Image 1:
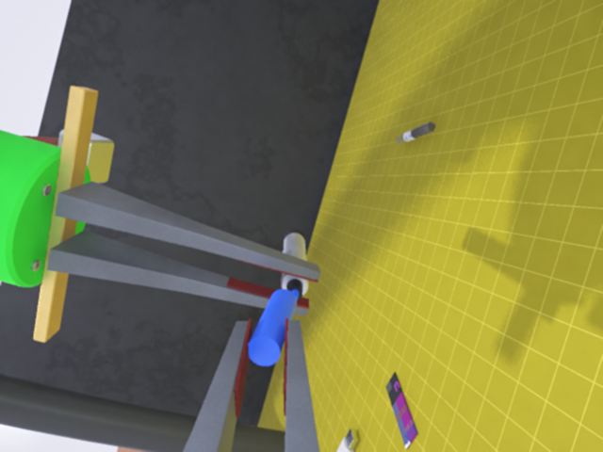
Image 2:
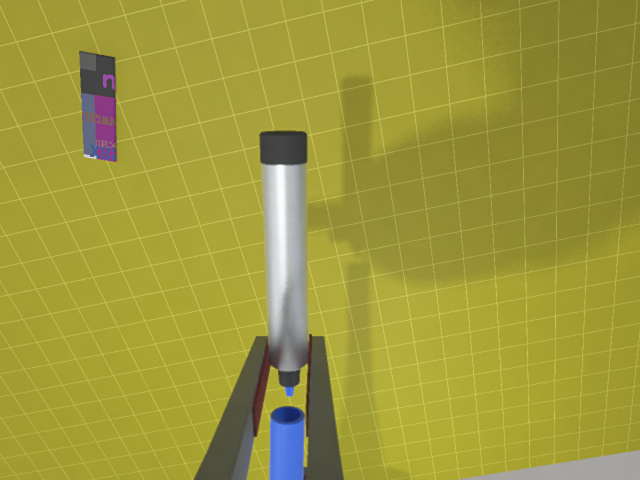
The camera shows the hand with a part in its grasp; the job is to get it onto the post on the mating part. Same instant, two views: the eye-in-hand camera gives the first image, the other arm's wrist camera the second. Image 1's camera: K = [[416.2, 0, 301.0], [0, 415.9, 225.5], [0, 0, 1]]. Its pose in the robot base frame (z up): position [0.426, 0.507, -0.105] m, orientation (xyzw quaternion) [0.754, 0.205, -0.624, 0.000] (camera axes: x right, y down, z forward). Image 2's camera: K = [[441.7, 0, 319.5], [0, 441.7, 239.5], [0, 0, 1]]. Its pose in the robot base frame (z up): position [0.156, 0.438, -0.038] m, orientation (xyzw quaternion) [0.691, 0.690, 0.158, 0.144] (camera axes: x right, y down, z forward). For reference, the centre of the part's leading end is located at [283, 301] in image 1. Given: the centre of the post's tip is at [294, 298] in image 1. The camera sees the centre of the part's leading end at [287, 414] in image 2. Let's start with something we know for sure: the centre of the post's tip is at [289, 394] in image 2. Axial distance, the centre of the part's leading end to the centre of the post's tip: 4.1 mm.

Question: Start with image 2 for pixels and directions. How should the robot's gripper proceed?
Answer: Tilt the part's rear end 2° to the right and 8° further from the camera, pivoting on its leading end. Shift the part 0.9 mm to the right and 4.7 mm further from the camera. Then guide it straight on.

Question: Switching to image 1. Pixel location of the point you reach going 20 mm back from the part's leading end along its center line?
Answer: [274, 323]

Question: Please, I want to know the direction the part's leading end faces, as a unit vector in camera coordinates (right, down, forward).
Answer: [0.13, -0.26, 0.96]

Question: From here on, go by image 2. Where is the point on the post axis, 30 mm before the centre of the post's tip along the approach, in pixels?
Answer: [291, 466]

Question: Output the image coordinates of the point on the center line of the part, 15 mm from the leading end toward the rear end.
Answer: [286, 456]

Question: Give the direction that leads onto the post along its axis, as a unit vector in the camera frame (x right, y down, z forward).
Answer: [0.00, -0.95, -0.30]

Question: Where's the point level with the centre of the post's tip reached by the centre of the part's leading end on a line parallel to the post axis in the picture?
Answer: [287, 403]

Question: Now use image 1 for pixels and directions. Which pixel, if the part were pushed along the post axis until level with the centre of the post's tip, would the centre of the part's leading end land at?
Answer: [284, 296]

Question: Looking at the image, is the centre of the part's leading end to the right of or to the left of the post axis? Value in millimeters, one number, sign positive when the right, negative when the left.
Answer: -4.7

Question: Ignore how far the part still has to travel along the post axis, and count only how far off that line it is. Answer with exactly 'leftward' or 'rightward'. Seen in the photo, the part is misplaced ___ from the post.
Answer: leftward
